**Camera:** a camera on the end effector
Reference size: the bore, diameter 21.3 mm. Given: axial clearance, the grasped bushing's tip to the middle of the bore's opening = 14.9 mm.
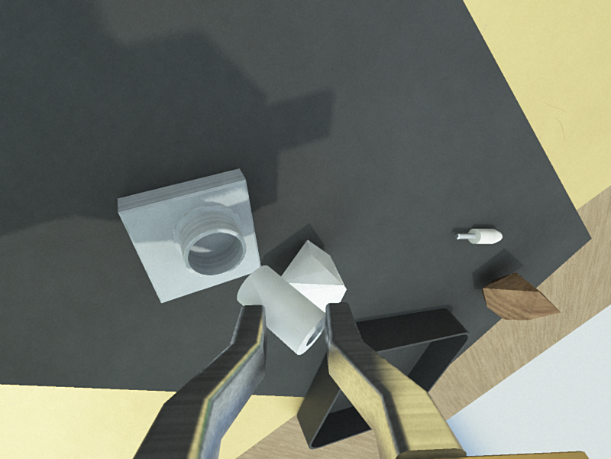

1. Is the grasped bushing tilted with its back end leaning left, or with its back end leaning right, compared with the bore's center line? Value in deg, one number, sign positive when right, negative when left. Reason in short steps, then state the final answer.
Tip at [253, 283]
30 mm back along its center line: [314, 335]
If it were straight, that would be at [281, 348]
The difference has a component of 37.9 px right
At about 3.01 px/mm, that's 37.9 / 3.01 = 12.6 mm
Its back end leans asin(12.6 / 30) = 25° that way, so its tip points left
Final answer: 25

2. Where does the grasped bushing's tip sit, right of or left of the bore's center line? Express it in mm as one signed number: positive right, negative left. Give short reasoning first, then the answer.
Tip at [253, 283], bore at [216, 254]
Gap along the axis ≈ 14.9 mm
Pushed straight in, it lands at [243, 258]
Its miss has a component of 23.7 px right
Scale that way ≈ 2.57 px/mm
Offset = 23.7 / 2.57 = 9.2 mm
Final answer: 9.2

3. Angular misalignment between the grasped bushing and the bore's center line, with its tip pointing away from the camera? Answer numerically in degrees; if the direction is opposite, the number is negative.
-16

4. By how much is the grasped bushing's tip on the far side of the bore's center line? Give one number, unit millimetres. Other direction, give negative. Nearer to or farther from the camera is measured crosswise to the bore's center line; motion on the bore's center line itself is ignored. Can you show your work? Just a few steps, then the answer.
Tip at [253, 283], bore at [216, 254]
Gap along the axis ≈ 14.9 mm
Pushed straight in, it lands at [243, 258]
Its miss has a component of 13.2 px away from the camera
Scale that way ≈ 1.84 px/mm
Offset = 13.2 / 1.84 = 7.2 mm
Final answer: 7.2
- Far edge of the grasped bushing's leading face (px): [254, 294]
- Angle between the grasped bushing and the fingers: 52°
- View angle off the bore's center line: 42°
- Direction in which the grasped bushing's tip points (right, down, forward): [-0.76, -0.55, 0.36]
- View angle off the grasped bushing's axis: 68°
